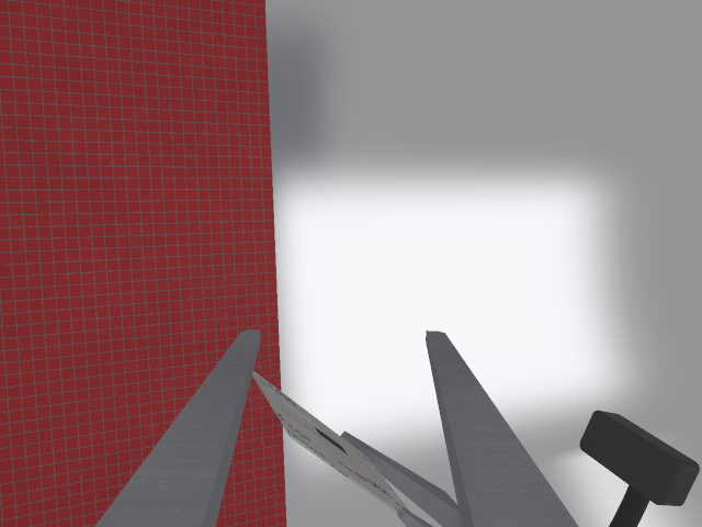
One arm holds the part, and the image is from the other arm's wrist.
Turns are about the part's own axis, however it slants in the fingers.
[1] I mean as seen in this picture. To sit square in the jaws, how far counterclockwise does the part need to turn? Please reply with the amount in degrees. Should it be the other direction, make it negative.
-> 0
